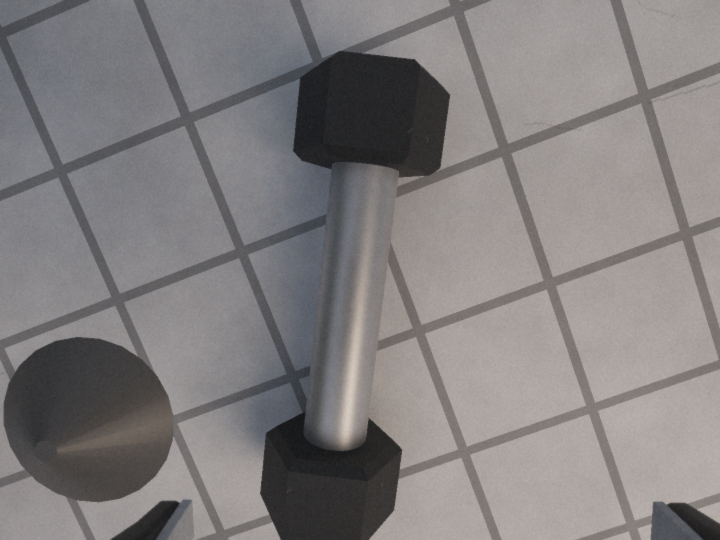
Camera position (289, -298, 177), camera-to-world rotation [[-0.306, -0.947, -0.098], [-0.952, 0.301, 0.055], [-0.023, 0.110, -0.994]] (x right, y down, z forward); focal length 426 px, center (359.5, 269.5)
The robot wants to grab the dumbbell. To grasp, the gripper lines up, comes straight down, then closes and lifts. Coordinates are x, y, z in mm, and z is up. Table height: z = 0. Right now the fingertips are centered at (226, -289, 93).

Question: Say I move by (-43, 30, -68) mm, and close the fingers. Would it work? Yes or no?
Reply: No
